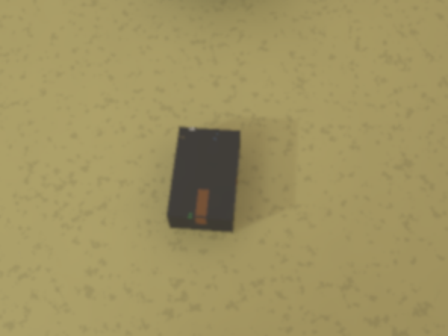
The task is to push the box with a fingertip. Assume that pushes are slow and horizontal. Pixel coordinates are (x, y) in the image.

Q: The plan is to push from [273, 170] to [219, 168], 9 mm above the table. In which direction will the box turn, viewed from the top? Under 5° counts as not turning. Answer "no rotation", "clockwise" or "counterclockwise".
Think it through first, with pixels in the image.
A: In the image, it goes mostly left.
The center of mass is at [205, 178].
The push's line passes above the center of mass.
Pushing left, above the center of mass, turns it counterclockwise.
Answer: counterclockwise
